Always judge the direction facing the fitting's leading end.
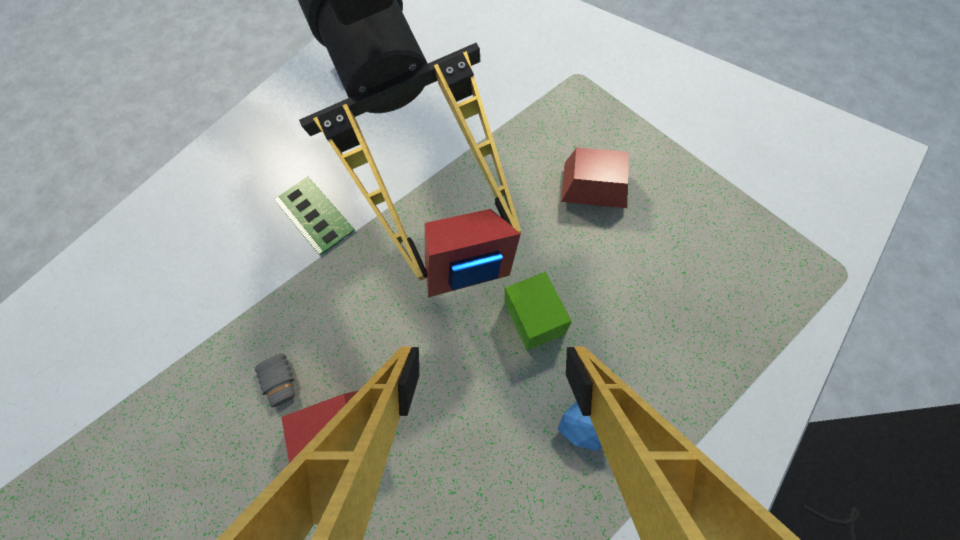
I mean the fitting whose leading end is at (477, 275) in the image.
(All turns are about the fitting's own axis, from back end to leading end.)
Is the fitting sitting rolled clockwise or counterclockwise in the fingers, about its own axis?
clockwise
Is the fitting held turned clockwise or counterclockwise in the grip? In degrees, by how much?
clockwise, 18.3°
